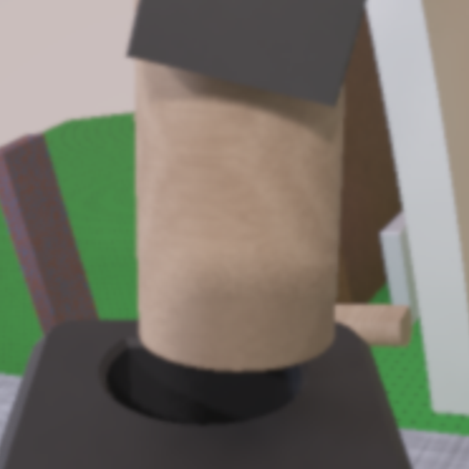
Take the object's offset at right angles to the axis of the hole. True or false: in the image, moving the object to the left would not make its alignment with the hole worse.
True

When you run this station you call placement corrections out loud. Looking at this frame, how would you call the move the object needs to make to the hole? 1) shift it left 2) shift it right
1

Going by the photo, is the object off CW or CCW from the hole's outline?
It's off 23° CW.

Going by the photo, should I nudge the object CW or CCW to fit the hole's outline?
Nudge it 23° CCW.

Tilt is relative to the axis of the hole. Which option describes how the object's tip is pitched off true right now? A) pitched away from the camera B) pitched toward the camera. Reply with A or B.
B

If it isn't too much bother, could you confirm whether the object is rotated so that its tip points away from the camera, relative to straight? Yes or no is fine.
No

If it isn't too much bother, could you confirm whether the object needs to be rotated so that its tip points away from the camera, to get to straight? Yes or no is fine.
Yes
